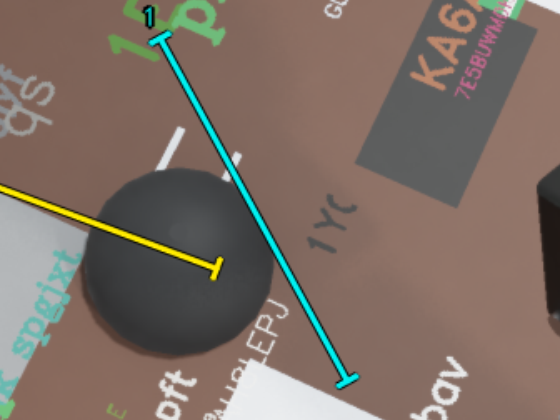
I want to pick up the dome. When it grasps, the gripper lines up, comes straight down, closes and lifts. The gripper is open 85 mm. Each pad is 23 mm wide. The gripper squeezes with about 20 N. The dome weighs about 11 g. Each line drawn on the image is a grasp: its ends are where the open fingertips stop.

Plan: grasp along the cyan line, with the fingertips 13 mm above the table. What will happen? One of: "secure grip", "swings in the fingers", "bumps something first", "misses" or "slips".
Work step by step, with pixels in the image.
Open fingertips: (160, 38) and (347, 381)
Way in: clear.
The fingers overlap it by 6 mm from their tips.
They meet a corner or a slope.
That's too steep for friction to hold.
Answer: slips
